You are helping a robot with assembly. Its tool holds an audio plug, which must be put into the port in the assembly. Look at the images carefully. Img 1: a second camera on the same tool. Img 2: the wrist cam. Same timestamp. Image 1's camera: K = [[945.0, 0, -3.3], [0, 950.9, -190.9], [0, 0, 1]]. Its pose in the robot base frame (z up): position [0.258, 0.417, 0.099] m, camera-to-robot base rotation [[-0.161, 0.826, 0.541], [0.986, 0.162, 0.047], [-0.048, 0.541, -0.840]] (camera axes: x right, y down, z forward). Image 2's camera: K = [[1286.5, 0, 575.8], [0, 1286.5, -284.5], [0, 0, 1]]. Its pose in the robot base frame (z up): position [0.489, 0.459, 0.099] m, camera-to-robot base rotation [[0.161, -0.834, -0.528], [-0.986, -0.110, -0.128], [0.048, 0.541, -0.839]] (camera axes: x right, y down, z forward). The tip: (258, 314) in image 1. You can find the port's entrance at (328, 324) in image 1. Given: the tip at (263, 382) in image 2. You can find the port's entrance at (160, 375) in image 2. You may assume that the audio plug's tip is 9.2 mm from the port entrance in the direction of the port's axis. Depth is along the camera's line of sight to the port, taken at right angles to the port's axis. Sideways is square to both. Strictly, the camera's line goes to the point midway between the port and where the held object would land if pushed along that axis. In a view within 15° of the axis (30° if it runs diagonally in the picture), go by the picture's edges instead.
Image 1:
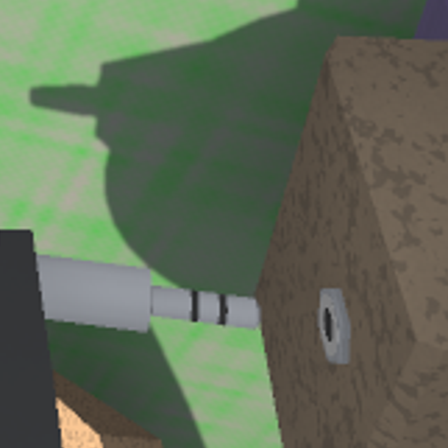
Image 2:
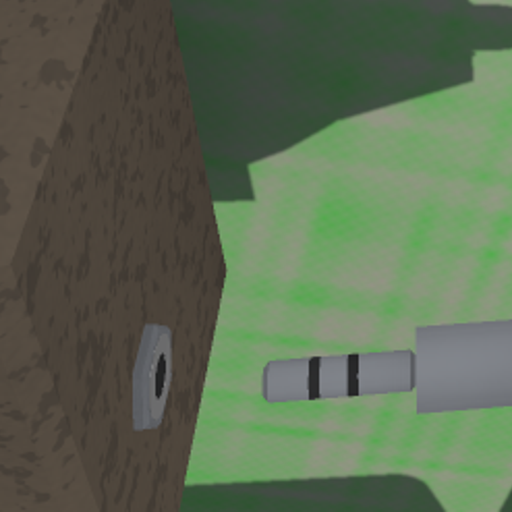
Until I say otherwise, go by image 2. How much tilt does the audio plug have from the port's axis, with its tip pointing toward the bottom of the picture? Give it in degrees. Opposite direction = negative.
+2
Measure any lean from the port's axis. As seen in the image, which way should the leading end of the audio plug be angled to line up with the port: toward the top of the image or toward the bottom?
top
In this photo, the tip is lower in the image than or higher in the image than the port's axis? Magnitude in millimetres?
0.8 mm lower
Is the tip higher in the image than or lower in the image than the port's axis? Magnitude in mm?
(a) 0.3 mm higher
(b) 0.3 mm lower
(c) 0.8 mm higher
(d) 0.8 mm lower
d
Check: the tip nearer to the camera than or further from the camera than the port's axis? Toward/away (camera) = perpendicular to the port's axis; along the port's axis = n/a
Further
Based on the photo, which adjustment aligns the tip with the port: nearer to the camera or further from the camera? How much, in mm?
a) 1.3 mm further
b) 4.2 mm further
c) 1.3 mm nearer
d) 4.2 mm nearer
c
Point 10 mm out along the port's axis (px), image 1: (249, 320)
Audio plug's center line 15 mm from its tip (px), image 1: (139, 298)
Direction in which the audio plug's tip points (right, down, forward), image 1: [0.99, 0.10, -0.07]
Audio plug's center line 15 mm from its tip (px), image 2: (427, 369)
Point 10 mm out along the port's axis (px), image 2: (270, 372)
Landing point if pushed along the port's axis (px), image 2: (162, 385)
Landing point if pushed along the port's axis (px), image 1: (331, 318)
